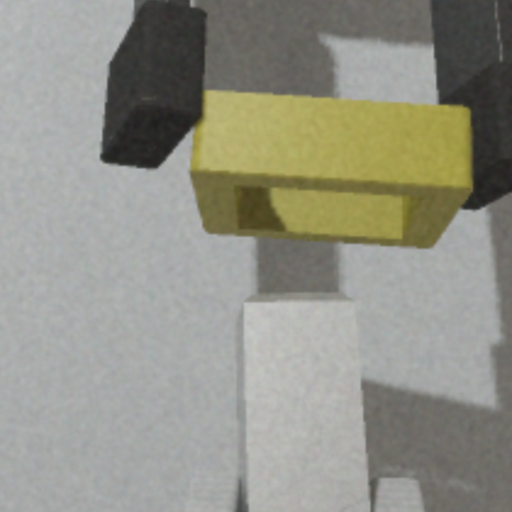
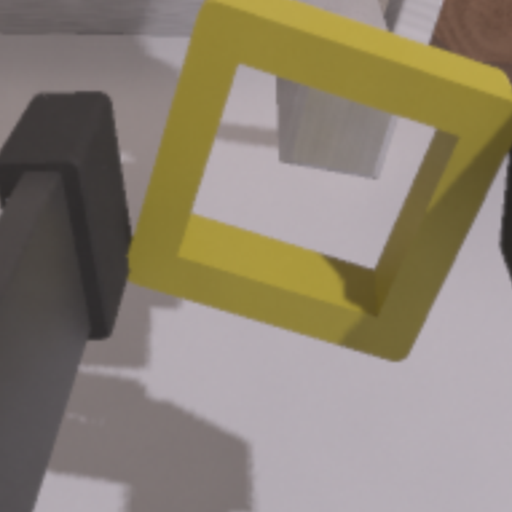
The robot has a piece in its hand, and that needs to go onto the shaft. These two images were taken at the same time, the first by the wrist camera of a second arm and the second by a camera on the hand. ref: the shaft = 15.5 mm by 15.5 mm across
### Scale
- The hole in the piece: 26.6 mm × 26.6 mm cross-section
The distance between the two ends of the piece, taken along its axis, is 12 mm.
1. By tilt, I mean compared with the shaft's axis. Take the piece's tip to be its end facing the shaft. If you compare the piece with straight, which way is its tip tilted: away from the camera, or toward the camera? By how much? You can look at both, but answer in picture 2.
Away from the camera, 5.7 degrees
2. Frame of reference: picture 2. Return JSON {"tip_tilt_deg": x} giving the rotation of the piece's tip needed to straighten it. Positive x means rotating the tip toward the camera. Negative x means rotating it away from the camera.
{"tip_tilt_deg": 5.7}
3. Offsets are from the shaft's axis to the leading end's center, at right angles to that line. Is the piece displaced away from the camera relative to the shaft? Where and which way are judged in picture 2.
No
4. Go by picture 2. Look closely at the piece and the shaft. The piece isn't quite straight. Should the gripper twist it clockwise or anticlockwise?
anticlockwise
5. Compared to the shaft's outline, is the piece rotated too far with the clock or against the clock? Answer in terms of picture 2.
with
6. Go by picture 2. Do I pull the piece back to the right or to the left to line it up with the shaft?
right
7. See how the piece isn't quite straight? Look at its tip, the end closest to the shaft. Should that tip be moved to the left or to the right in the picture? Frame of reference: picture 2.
Left
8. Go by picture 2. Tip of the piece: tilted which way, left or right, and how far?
3.7° to the right
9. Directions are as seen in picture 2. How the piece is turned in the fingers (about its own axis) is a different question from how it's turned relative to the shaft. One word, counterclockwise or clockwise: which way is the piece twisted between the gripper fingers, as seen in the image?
clockwise
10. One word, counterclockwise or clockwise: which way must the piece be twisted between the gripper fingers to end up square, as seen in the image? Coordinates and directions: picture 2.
counterclockwise
